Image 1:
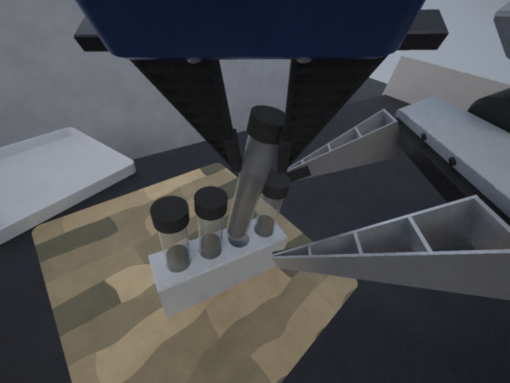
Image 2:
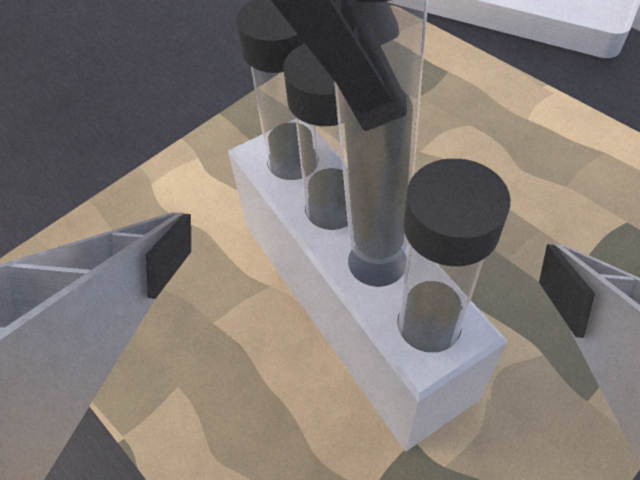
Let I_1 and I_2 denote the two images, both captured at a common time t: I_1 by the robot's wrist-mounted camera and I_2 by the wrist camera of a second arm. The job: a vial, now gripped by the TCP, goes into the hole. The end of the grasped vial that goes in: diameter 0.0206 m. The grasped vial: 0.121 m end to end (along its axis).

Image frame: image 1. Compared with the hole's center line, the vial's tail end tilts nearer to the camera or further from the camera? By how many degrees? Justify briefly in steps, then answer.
Bottom at (236, 232)
50 mm back along its center line: (246, 196)
If it were straight, that would be at (241, 194)
The difference has a component of 1.7 px nearer to the camera
At about 0.82 px/mm, that's 1.7 / 0.82 = 2.1 mm
Its tail end leans asin(2.1 / 50) = 2° that way, so its bottom points further from the camera
Answer: 2° nearer

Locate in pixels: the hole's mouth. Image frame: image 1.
(238, 238)

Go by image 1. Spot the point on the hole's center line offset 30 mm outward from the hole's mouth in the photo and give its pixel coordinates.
(241, 218)

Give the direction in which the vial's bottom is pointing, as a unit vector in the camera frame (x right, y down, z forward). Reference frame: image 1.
[-0.22, 0.69, 0.69]

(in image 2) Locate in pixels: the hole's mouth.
(377, 261)

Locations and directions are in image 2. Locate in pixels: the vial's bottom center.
(379, 239)

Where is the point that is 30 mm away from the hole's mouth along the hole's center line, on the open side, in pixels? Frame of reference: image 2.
(380, 210)

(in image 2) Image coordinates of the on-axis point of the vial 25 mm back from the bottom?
(378, 199)

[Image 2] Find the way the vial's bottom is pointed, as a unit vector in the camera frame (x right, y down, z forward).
[0.09, 0.49, 0.87]

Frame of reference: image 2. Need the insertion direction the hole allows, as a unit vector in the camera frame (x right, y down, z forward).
[0.05, 0.57, 0.82]

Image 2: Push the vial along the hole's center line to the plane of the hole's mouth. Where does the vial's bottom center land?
(378, 253)

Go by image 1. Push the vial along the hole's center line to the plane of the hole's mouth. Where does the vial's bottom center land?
(235, 237)
